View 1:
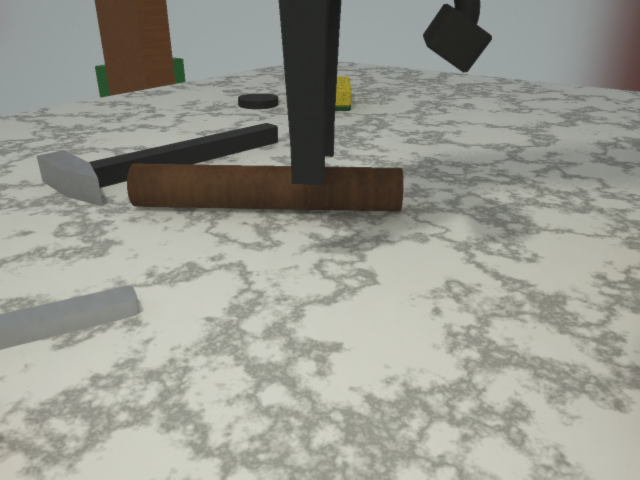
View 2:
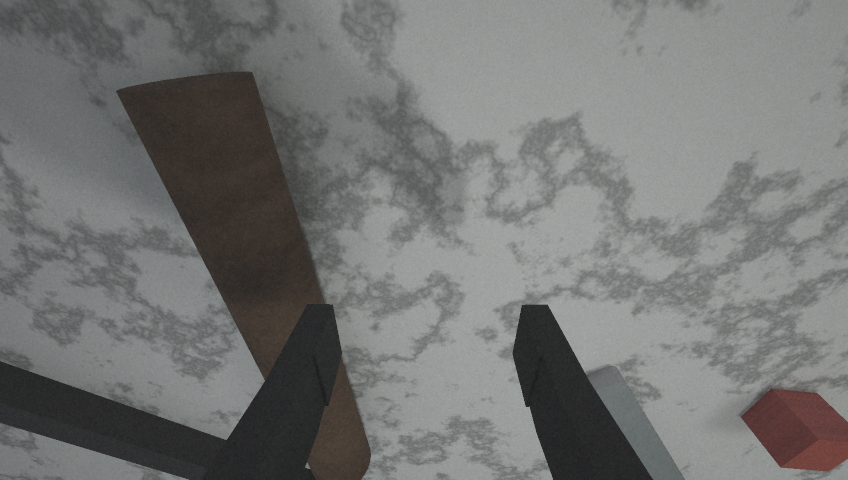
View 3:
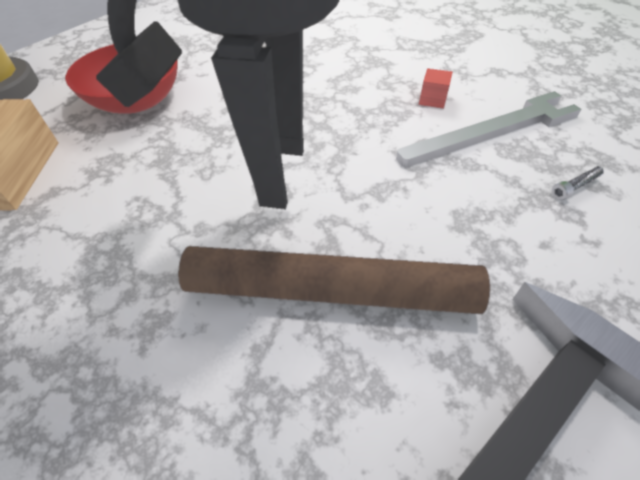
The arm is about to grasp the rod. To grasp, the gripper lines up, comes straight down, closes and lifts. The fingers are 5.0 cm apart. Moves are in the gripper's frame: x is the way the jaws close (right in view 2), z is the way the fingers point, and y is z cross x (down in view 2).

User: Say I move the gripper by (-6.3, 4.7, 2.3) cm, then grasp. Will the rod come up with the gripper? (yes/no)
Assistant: no
